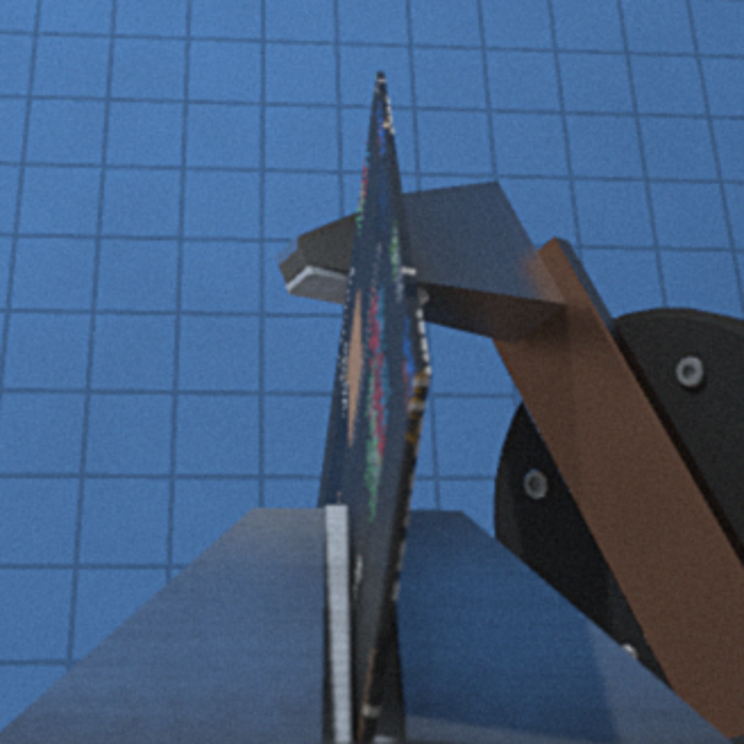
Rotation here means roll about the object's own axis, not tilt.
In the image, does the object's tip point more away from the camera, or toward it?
Away
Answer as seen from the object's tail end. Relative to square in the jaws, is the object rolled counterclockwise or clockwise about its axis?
Clockwise
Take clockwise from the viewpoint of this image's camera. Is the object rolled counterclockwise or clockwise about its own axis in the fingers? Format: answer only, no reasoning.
Clockwise
